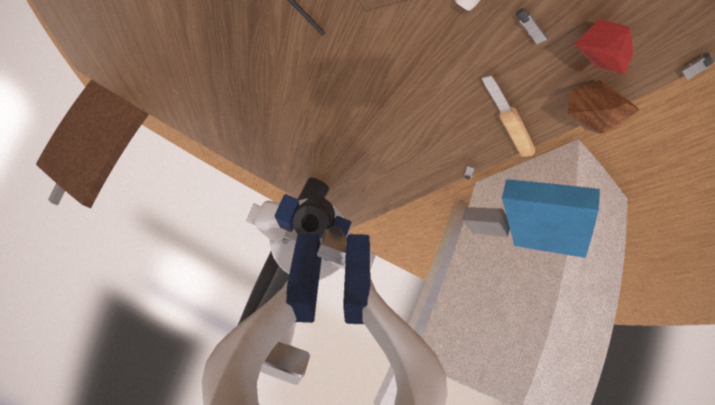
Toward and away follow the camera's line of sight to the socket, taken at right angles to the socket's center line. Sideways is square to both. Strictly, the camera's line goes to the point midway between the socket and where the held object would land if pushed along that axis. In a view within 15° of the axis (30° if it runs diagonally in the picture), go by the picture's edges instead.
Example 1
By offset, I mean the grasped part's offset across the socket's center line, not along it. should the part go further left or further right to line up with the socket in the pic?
further left
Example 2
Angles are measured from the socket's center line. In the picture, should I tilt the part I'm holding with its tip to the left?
No
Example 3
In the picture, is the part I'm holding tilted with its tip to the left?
Yes
